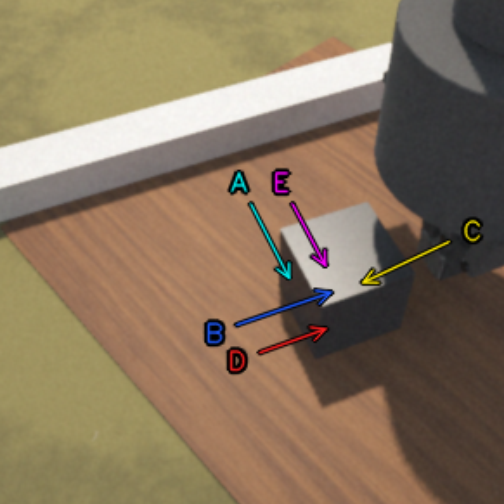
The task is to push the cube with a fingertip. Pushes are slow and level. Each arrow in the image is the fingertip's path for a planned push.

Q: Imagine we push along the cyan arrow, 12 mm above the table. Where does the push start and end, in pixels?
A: From (250, 203) to (289, 278)

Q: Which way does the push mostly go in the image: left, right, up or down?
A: down

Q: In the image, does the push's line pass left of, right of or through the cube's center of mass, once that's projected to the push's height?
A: Left of it

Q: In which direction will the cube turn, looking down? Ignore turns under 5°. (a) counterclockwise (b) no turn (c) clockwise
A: a
